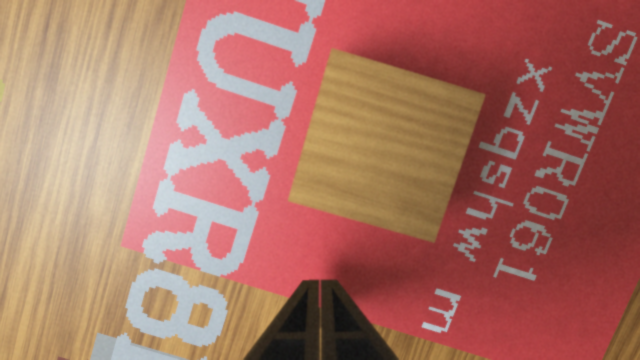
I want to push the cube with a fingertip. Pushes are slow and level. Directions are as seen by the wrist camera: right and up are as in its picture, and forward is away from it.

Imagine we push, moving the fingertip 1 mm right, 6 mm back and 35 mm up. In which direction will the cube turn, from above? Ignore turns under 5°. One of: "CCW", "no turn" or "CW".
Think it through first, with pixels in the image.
The push goes from (320, 306) to (326, 158).
In the image, it goes mostly up.
The center of mass is at (375, 140).
The push's line passes left of the center of mass.
Pushing up, left of the center of mass, turns it clockwise.
Answer: CW
